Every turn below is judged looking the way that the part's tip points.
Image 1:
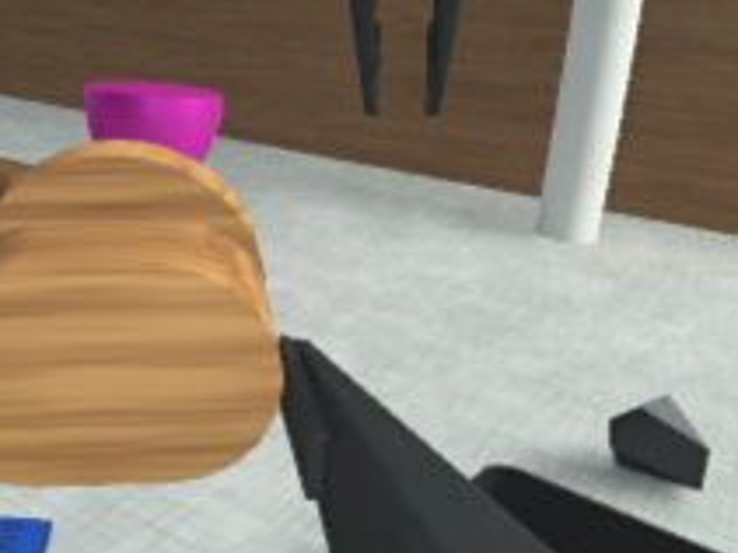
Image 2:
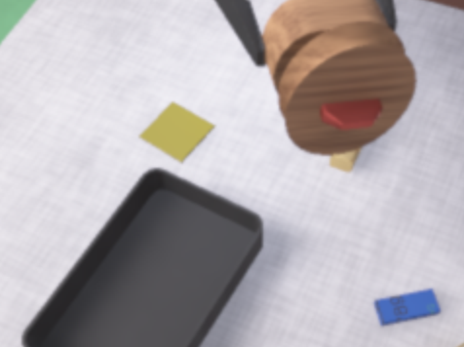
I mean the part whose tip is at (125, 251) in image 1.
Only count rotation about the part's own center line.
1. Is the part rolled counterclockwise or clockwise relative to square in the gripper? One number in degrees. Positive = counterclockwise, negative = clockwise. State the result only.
6
